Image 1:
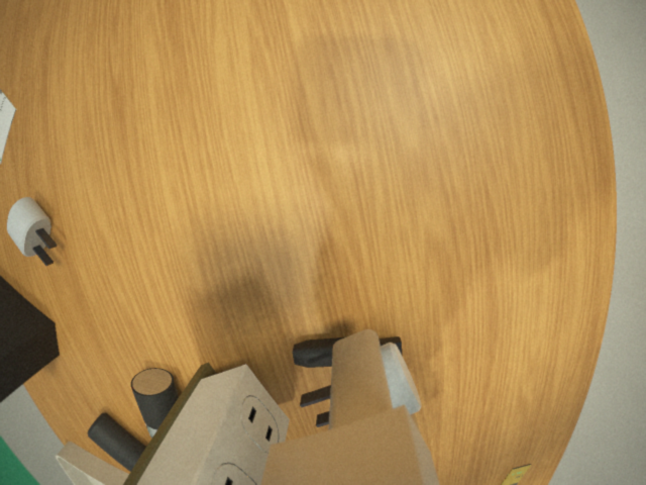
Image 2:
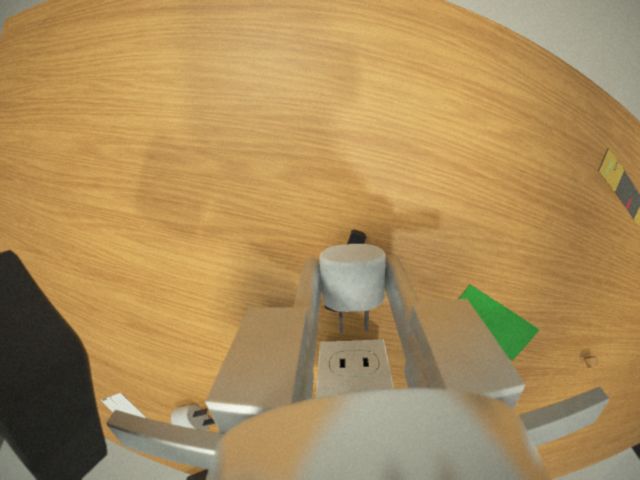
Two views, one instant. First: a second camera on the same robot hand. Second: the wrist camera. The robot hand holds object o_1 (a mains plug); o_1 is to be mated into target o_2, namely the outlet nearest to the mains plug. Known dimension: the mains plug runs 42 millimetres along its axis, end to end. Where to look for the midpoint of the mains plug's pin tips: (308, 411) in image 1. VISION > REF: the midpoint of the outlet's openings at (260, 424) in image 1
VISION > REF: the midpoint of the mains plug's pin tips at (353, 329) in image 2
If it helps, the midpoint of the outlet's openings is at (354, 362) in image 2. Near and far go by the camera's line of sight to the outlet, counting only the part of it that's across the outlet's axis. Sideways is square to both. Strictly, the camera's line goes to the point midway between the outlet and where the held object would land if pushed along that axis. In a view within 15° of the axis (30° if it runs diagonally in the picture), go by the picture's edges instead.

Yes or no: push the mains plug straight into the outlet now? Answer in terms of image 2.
Yes. It's lined up and straight, so slide it straight in.
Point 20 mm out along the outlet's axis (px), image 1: (301, 413)
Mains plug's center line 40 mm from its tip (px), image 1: (404, 377)
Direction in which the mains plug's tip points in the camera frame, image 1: [-0.89, 0.43, 0.13]
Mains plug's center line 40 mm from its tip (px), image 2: (352, 255)
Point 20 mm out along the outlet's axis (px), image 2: (353, 334)
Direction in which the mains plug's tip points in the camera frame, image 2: [0.05, 0.94, 0.34]
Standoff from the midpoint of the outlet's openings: 23.4 mm
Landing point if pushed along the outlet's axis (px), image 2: (354, 362)
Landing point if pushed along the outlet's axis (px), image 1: (260, 424)
